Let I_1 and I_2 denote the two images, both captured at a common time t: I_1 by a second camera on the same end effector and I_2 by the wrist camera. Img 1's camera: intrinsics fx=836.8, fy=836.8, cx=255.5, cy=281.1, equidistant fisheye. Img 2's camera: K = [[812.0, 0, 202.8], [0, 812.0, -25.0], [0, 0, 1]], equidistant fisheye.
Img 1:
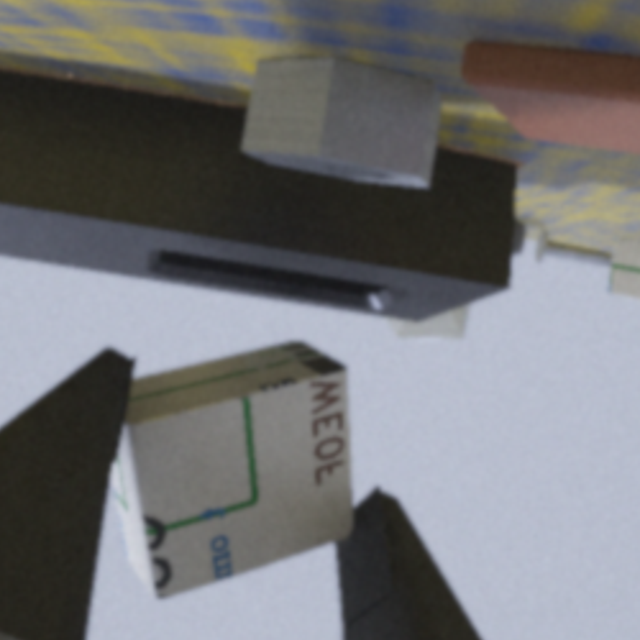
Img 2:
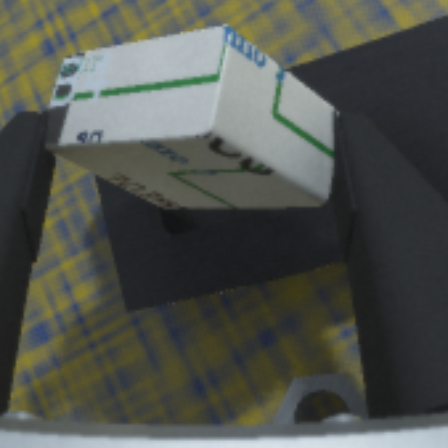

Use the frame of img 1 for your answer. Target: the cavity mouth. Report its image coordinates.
(274, 281)
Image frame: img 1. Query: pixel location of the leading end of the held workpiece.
(222, 377)
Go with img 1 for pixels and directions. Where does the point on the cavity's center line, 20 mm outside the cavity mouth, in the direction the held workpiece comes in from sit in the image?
(259, 394)
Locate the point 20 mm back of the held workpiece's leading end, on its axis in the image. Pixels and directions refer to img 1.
(232, 479)
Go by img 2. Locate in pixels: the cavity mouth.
(238, 171)
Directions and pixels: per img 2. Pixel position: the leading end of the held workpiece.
(246, 162)
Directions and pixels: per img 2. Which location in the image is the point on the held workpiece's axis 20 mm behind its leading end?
(180, 123)
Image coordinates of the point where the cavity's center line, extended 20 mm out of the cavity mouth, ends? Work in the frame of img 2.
(209, 169)
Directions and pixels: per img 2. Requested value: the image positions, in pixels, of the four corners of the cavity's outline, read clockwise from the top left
(142, 152), (316, 100), (341, 189), (162, 237)
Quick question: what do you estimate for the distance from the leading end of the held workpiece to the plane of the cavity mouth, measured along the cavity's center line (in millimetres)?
18.0 mm
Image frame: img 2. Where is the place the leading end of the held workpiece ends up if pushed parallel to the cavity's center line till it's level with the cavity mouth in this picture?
(268, 165)
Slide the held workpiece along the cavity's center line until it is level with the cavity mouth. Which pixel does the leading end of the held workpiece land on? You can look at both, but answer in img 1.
(236, 275)
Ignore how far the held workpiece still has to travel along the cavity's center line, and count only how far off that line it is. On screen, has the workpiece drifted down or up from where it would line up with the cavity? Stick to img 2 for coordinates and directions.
Up
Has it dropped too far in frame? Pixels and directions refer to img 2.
No
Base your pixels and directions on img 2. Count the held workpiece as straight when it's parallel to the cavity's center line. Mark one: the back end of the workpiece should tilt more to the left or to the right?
right
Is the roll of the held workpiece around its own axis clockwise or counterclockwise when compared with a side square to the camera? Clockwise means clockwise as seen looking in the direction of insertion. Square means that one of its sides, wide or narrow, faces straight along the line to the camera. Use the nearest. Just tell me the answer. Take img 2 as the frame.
counterclockwise
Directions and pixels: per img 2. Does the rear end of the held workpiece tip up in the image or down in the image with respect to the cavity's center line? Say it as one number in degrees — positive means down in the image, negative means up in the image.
-19
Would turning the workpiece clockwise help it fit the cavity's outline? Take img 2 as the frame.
No.
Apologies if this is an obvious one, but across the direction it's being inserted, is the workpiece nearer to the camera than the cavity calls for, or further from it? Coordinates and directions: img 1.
nearer
